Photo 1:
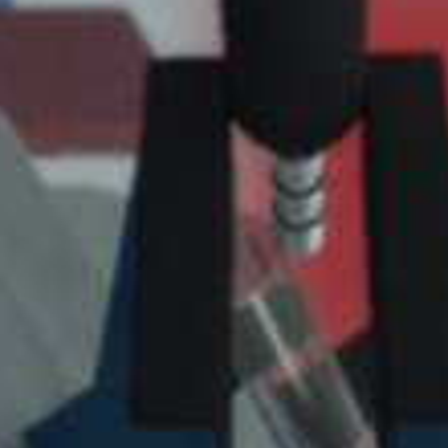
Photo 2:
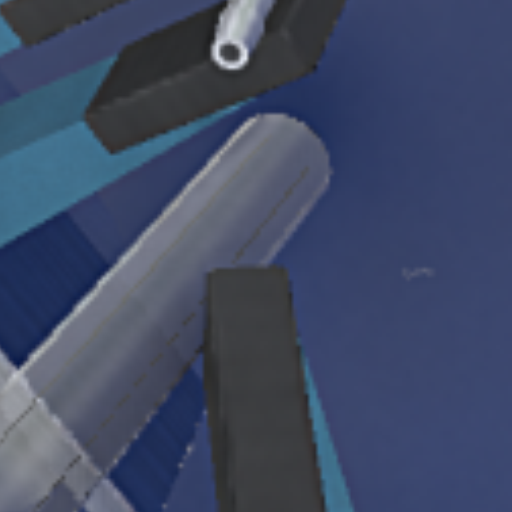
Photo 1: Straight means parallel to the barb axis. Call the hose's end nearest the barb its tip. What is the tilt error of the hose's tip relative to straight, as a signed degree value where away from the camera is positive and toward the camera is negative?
+5°
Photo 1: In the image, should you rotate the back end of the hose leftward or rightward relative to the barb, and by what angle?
Leftward, 12°
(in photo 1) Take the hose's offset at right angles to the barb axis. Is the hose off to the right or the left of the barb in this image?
The left
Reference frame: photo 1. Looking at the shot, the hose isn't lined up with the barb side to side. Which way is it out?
Left
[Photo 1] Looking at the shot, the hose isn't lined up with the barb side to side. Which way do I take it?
Right
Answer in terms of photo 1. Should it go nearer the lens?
Yes
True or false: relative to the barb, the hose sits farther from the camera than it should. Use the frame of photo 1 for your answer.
True
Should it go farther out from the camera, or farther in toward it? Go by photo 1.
Farther in toward the camera, 4 mm.
